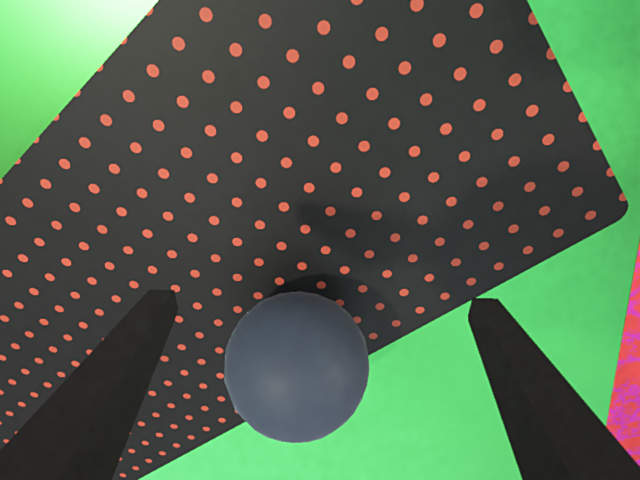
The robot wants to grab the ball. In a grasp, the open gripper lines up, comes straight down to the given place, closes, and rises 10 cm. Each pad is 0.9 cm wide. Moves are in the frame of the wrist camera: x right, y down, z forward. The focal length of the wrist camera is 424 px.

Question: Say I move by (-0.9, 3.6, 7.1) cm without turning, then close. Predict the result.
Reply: It's held firmly, and lifts cleanly.
